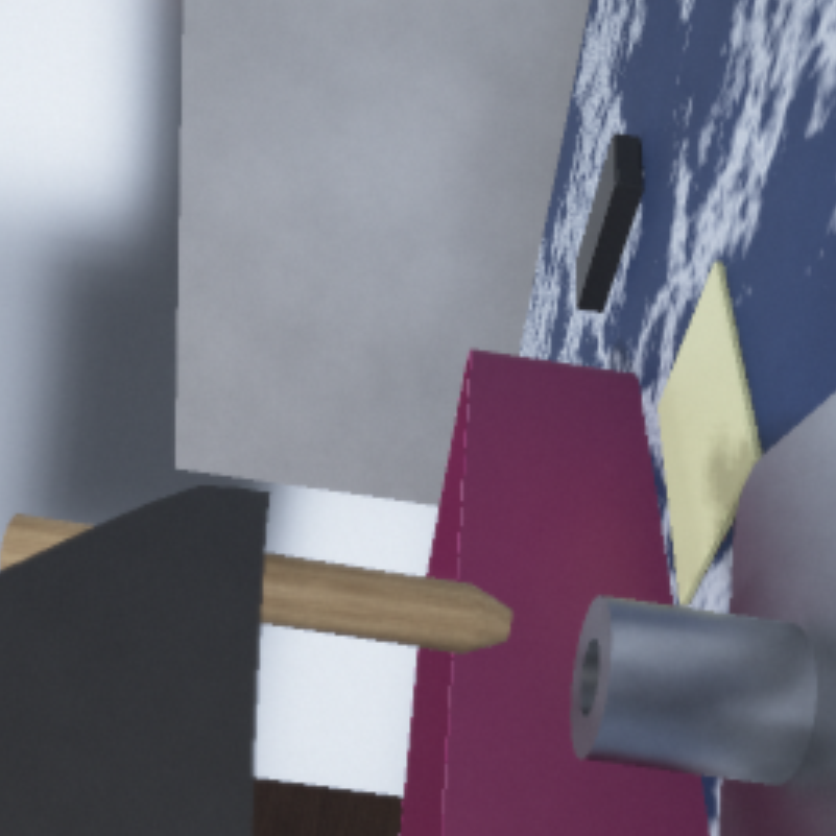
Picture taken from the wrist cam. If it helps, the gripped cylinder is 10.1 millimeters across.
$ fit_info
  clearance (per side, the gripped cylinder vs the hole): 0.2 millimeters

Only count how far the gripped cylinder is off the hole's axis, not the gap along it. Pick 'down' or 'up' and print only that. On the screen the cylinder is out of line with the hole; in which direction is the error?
up
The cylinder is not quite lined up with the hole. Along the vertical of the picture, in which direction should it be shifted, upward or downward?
Downward
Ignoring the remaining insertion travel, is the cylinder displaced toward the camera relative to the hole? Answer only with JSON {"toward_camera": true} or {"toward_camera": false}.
{"toward_camera": false}
